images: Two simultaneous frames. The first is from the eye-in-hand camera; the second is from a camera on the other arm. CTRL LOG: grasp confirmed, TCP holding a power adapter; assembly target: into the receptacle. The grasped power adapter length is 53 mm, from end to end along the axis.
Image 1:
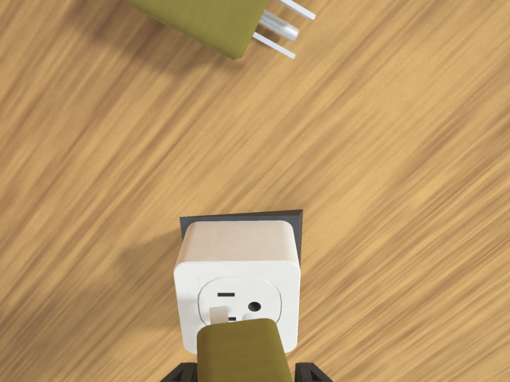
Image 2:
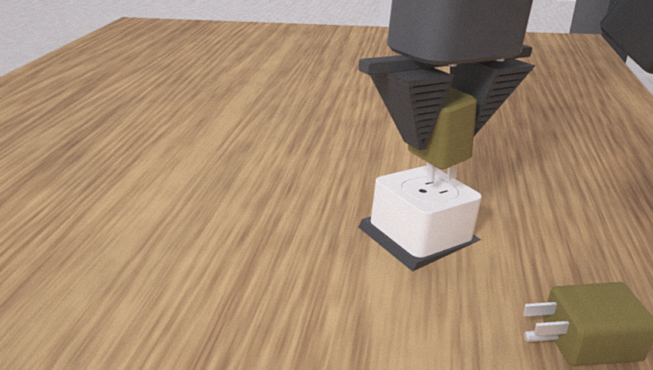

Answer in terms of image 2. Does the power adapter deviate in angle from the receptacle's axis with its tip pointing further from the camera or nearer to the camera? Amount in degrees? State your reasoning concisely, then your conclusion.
If it were straight, the power adapter would be seen about 65° from end-on
It's seen about 58° from end-on
Its back end leans 65 - 58 = 7° nearer to the camera, so its tip points further from the camera
So: 7° further
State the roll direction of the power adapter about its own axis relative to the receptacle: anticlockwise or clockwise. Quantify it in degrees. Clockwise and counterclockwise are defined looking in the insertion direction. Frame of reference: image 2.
1° clockwise
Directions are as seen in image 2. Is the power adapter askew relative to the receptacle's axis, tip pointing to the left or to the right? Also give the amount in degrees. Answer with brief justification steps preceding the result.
Tip at x=438, y=177
30 mm back along its center line: x=440, y=132
If it were straight, that would be at x=446, y=130
The difference has a component of 6.0 px to the left
At about 1.79 px/mm, that's 6.0 / 1.79 = 3.4 mm
Its back end leans asin(3.4 / 30) = 7° that way, so its tip points to the right
So: 7° right
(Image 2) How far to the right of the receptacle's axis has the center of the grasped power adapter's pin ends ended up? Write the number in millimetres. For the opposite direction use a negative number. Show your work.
Tip at x=438, y=177, receptacle at x=430, y=189
Gap along the axis ≈ 8.6 mm
Pushed straight in, it lands at x=435, y=190
Its miss has a component of 5.6 px to the right
Scale that way ≈ 1.69 px/mm
Offset = 5.6 / 1.69 = 3.3 mm
So: +3.3
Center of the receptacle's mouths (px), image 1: x=239, y=306
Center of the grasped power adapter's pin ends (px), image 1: x=232, y=318
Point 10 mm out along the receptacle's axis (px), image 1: x=238, y=326
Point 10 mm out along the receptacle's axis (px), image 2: x=432, y=174
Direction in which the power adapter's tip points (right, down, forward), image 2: [0.07, 0.84, 0.53]
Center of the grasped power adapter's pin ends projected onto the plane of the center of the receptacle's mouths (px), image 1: x=233, y=302
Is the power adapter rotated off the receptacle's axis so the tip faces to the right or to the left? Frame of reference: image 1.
Left
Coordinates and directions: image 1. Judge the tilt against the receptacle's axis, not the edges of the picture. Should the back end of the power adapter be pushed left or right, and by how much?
Left, 9°
